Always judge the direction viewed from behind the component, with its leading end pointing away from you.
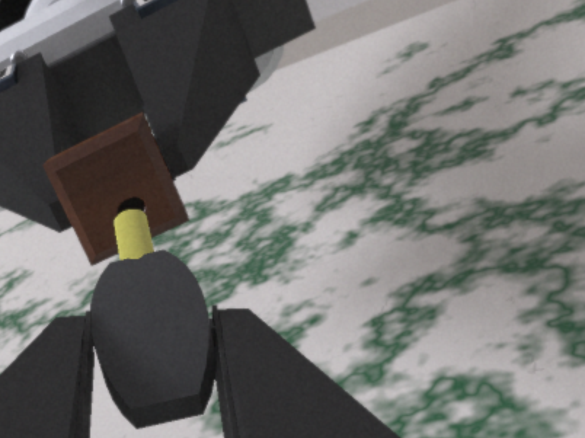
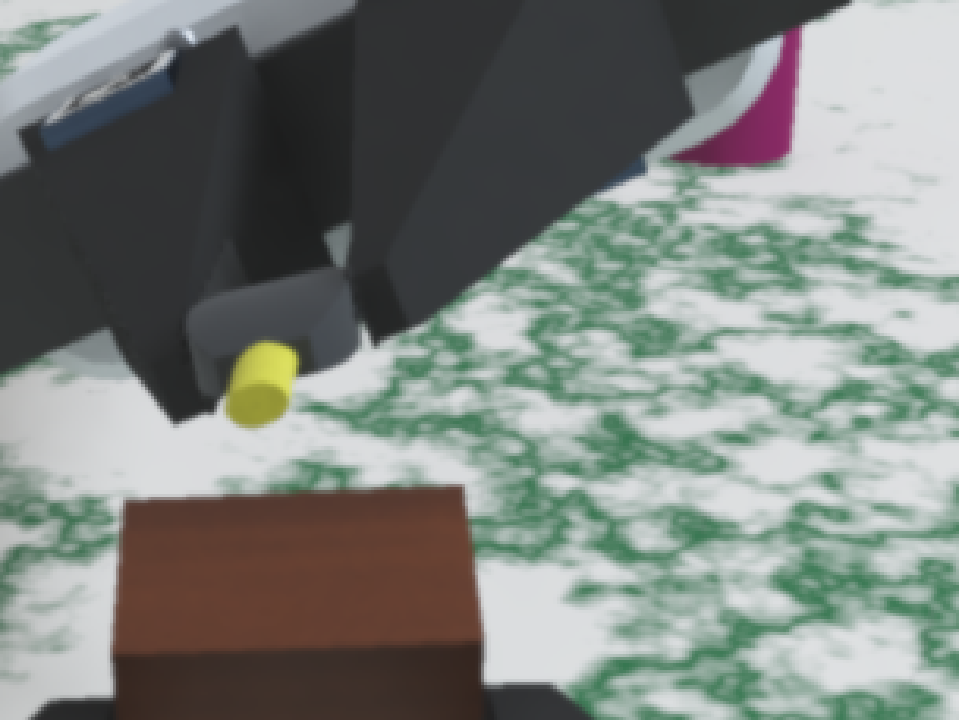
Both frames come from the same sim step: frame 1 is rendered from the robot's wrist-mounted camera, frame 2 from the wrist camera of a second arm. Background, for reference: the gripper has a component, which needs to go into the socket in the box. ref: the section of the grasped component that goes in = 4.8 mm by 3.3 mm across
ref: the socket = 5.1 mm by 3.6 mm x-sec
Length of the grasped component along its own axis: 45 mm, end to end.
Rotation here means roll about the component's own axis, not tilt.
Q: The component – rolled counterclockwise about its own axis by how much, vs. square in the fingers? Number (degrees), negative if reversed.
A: 9.7
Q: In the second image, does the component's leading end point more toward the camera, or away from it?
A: toward
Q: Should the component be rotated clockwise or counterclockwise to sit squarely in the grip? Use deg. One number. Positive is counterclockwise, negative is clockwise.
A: -9.7
